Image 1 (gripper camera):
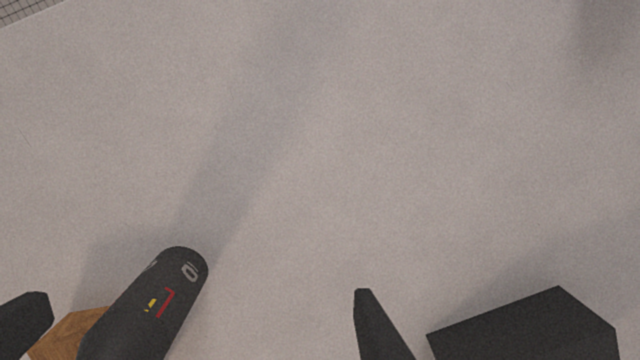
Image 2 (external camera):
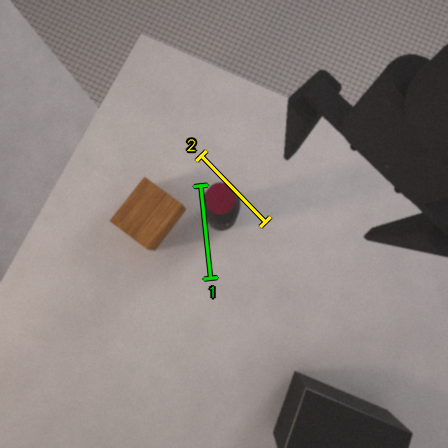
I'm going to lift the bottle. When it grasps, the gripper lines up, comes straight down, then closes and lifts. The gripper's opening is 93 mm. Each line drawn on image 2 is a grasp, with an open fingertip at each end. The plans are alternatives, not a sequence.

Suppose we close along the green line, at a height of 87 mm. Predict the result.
A finger catches its edge, and pushes it aside.

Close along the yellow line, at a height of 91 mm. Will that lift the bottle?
No
